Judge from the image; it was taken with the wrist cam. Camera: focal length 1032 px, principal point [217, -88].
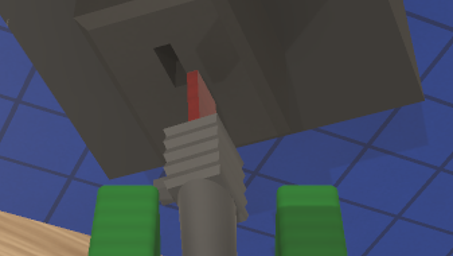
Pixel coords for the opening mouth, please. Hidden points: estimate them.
[172, 65]

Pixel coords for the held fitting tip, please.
[201, 87]

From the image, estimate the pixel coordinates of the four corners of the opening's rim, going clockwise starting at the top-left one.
[153, 48], [170, 43], [191, 83], [175, 87]

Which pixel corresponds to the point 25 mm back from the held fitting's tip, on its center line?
[208, 229]

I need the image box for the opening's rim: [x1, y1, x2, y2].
[153, 43, 191, 87]

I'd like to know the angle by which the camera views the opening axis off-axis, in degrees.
45 deg

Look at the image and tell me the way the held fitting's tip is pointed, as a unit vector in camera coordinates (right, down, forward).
[-0.05, -0.58, 0.81]

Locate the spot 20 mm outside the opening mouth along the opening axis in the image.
[167, 174]

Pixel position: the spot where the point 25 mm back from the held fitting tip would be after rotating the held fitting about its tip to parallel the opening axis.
[198, 231]

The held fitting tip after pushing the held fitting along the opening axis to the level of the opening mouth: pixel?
[201, 77]

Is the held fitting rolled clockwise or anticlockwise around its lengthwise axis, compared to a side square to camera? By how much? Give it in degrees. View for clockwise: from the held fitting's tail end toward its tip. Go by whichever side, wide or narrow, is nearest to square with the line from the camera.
Anticlockwise, 19 deg

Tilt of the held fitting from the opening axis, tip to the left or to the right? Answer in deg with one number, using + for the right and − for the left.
-3

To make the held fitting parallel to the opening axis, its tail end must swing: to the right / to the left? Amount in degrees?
Left, 3 deg

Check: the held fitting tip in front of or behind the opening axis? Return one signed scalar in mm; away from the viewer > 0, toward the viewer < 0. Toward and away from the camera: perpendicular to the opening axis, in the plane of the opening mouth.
2.1

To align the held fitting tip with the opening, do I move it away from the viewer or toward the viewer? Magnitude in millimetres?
Toward, 2.1 mm

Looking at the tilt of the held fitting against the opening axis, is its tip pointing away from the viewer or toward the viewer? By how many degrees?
Away, 1 deg

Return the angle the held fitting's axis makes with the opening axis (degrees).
3 deg
